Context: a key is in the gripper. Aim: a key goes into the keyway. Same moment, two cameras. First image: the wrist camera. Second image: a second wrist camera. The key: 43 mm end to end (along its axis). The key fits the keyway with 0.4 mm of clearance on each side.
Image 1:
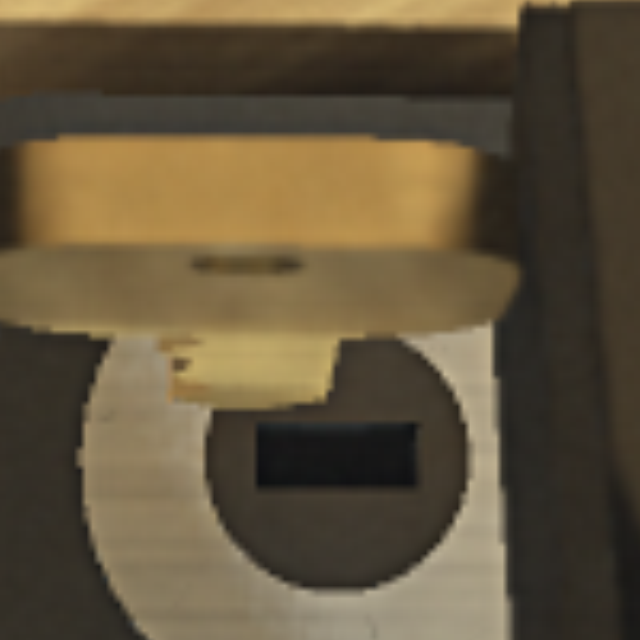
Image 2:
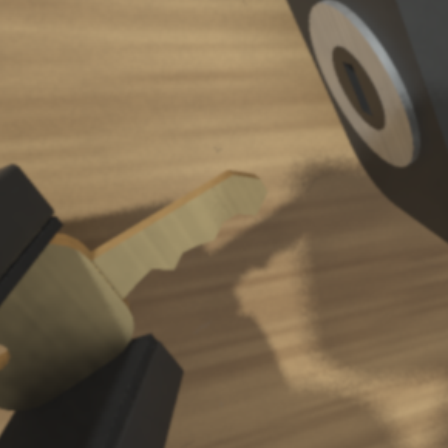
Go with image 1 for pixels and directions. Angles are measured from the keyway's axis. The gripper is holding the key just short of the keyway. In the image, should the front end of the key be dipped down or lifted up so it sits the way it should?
down

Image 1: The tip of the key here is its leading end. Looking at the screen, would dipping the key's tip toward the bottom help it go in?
Yes

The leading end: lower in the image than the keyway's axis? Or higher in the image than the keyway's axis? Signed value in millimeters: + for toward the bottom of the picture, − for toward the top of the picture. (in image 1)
-0.1

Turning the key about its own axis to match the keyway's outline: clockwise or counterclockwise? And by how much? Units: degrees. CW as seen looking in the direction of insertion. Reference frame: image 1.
0.0°

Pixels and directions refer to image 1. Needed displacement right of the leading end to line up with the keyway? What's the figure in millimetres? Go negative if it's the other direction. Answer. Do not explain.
5.0

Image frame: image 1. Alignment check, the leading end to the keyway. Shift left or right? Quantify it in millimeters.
Right, 5.0 mm
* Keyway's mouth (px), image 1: (337, 455)
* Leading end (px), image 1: (240, 379)
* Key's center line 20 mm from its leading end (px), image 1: (243, 306)
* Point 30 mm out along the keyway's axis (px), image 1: (357, 332)
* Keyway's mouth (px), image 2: (358, 89)
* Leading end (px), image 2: (261, 183)
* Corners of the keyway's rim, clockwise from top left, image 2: (342, 61), (352, 64), (373, 116), (363, 111)
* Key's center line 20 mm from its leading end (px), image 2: (133, 262)
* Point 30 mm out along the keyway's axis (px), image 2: (172, 196)
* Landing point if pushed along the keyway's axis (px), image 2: (369, 118)
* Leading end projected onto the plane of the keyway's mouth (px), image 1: (239, 452)
